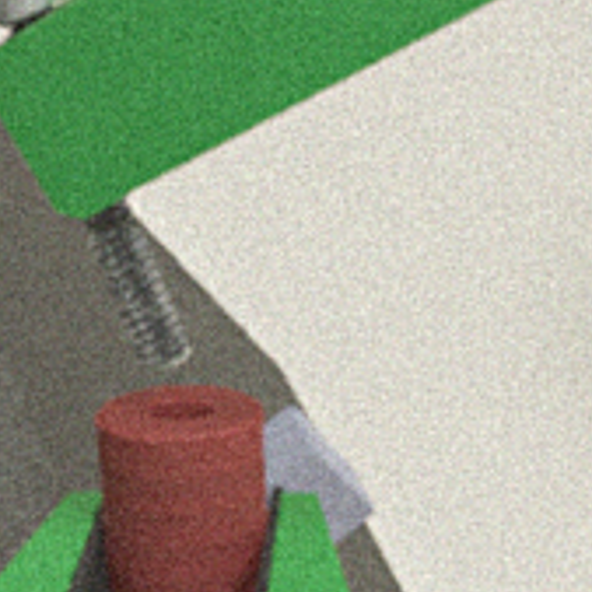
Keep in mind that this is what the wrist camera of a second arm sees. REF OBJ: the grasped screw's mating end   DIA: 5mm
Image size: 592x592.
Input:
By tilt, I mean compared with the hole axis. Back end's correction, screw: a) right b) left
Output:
a
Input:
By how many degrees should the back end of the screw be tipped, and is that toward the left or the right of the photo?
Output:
18°, toward the right.
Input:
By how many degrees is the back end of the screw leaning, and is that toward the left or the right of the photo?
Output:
18°, toward the left.
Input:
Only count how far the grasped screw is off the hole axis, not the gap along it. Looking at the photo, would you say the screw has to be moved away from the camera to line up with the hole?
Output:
Yes
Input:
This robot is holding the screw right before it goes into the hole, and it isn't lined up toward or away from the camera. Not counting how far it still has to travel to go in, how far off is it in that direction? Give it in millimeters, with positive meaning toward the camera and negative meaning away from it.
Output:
+1.7 mm
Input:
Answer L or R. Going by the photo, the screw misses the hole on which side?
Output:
L
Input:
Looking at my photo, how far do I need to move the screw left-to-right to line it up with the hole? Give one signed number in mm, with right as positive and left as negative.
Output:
+0.9 mm
